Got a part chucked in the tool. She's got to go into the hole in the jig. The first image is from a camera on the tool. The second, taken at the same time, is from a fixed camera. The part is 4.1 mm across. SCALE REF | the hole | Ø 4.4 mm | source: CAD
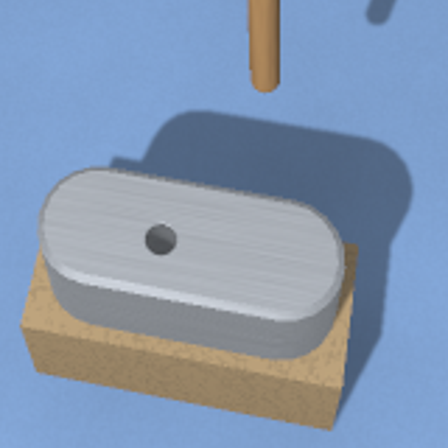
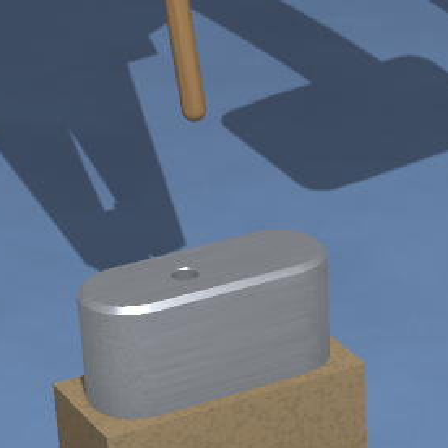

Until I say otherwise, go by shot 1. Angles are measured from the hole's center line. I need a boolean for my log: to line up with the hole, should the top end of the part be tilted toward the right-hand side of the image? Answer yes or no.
yes

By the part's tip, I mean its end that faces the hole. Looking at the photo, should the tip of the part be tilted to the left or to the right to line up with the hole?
To the left.

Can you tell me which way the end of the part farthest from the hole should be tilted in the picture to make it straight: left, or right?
Right

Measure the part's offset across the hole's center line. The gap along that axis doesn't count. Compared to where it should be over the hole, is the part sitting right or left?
right

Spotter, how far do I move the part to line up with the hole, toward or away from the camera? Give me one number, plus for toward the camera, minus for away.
+14.7 mm

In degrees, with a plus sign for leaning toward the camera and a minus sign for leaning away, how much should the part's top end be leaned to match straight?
+7°

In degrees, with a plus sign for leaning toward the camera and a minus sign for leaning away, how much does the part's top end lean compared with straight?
-7°

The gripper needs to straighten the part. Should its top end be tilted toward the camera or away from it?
toward
